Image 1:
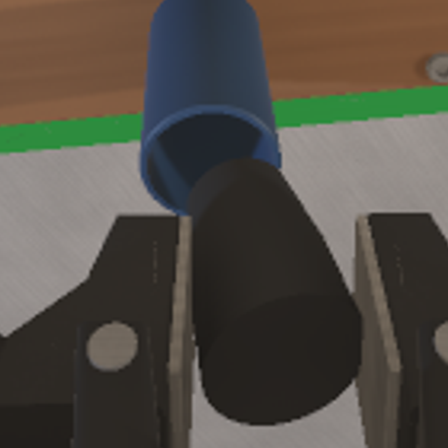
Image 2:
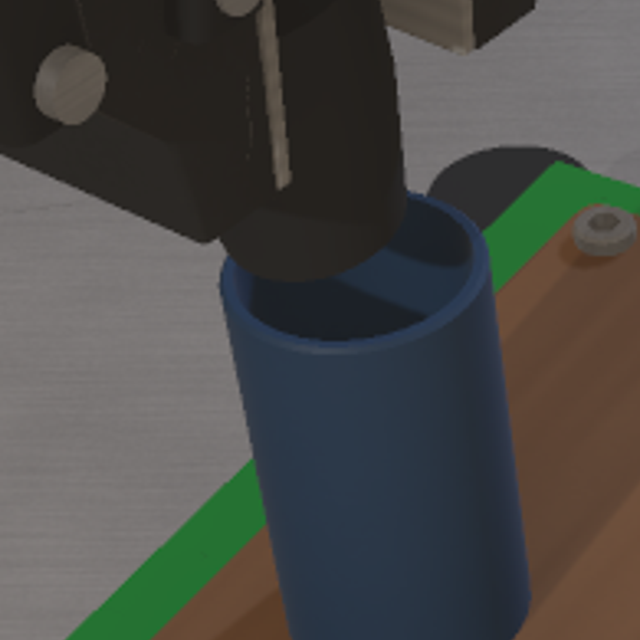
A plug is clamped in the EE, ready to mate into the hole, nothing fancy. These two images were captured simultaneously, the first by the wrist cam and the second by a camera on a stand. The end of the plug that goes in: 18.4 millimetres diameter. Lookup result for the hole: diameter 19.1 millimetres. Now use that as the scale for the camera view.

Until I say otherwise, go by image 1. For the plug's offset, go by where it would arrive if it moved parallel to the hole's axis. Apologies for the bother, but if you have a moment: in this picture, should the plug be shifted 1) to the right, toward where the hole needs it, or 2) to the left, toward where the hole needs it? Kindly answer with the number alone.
2
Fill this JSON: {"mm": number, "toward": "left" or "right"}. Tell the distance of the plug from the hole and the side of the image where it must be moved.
{"mm": 3.6, "toward": "left"}
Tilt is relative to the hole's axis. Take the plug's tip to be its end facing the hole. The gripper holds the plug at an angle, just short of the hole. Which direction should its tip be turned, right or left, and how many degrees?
Right, 9.1 degrees
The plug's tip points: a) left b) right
a
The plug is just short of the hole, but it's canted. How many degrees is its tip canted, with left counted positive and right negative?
+9.1°
